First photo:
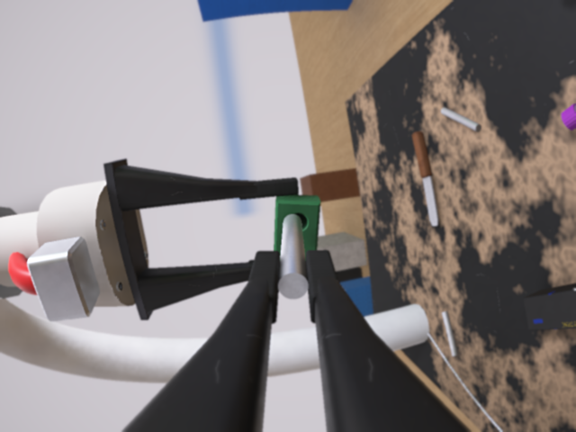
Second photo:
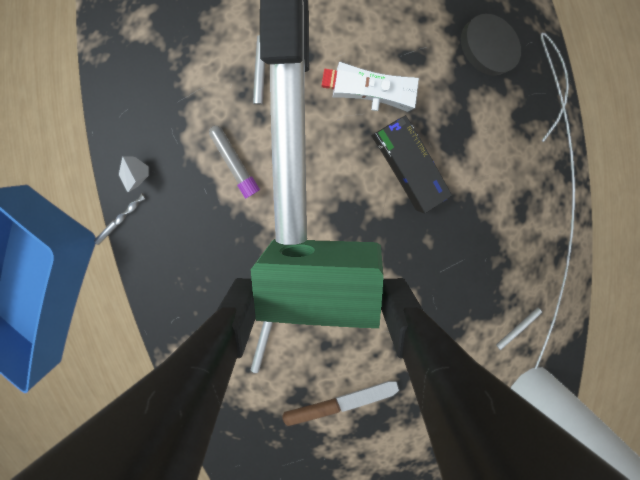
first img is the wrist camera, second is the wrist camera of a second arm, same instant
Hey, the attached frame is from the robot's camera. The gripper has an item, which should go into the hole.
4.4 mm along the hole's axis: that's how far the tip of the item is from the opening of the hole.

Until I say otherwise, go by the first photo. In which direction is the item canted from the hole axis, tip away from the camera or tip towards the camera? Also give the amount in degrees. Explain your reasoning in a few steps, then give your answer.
Tip at (292, 223)
50 mm back along its center line: (293, 267)
If it were straight, that would be at (293, 267)
The difference has a component of 0.0 px away from the camera
At about 2.82 px/mm, that's 0.0 / 2.82 = 0.0 mm
Its back end leans asin(0.0 / 50) = 0° that way
So: 0 degrees
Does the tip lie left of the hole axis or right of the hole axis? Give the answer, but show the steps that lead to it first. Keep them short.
Tip at (292, 223), hole at (298, 222)
Gap along the axis ≈ 4.4 mm
Pushed straight in, it lands at (292, 220)
Its miss has a component of 5.9 px left
Scale that way ≈ 2.07 px/mm
Offset = 5.9 / 2.07 = 2.9 mm
So: Left
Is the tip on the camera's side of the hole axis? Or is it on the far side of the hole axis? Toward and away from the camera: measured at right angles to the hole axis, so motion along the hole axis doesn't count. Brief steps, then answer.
The first photo: tip at (292, 223), hole at (298, 222)
The second photo: tip at (291, 239), hole at (297, 250)
Let g be the gap along the axis, d the offset away from the first photo's camera, and s the offset to the right in the first photo
s ≈ -2.9 mm
In the first photo it looks 0.0 mm out along the axis: 0.28 g + 0.96 d + 0.03 s = 0.0
In the second photo it looks 3.1 mm out along the axis: 0.93 g - 0.04 d + 0.36 s = 3.1
Solving: g = 4.4 mm, d = -1.2 mm
So: Camera's side
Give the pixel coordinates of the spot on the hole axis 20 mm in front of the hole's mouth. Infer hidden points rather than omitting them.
(299, 235)
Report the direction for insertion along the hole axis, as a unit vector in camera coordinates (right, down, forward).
[0.01, -0.26, 0.96]
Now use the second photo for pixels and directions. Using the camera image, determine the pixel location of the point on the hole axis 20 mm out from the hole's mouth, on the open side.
(295, 180)
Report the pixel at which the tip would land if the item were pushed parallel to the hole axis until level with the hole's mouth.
(292, 254)
